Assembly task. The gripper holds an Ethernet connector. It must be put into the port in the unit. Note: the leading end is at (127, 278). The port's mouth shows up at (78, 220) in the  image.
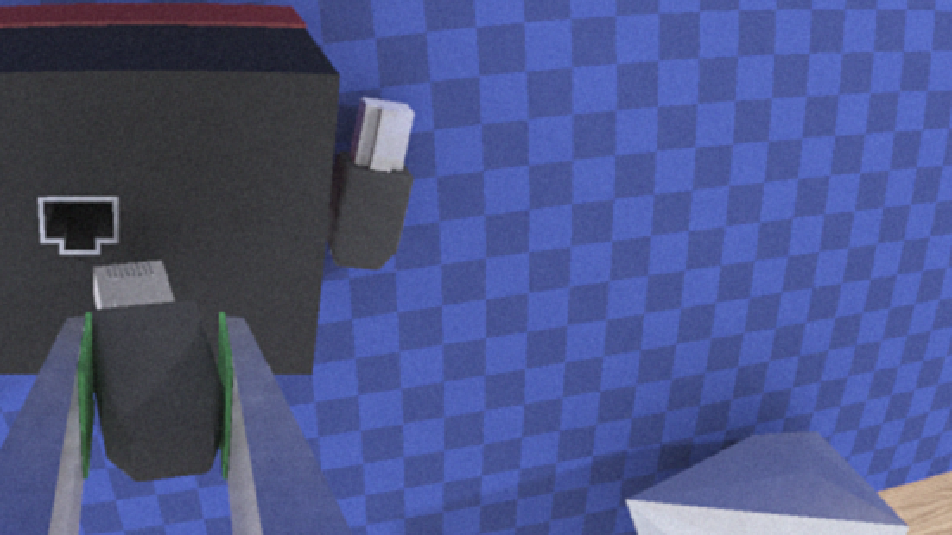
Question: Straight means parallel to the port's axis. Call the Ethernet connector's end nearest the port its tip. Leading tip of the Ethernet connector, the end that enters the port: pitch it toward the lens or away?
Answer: Away
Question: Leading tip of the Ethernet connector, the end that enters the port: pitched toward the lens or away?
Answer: Toward the lens
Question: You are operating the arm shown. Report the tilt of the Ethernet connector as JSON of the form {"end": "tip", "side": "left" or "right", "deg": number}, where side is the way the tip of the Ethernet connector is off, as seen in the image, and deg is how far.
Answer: {"end": "tip", "side": "left", "deg": 11}
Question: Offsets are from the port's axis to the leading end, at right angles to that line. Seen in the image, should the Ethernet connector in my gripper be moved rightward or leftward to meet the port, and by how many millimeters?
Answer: Leftward, 9.6 mm
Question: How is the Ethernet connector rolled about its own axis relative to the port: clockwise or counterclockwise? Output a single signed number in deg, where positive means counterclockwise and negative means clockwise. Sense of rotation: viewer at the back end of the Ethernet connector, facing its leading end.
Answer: 0
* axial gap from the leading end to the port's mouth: 8.5 mm
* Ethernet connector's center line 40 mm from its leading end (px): (171, 451)
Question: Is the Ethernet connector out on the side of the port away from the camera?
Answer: Yes
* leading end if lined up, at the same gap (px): (75, 240)
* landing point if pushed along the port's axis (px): (129, 256)
